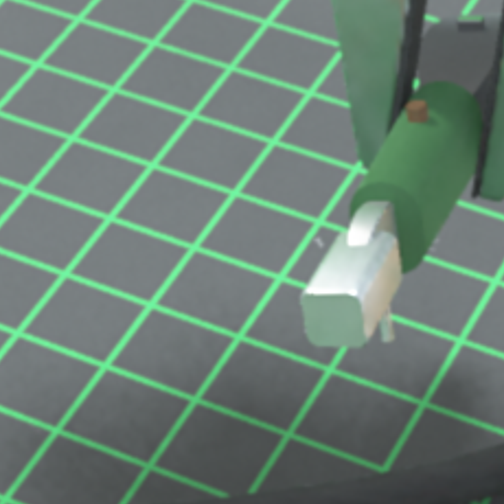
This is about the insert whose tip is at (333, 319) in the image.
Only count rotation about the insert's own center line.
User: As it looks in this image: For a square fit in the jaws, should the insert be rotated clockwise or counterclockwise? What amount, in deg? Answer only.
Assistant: clockwise, 15°
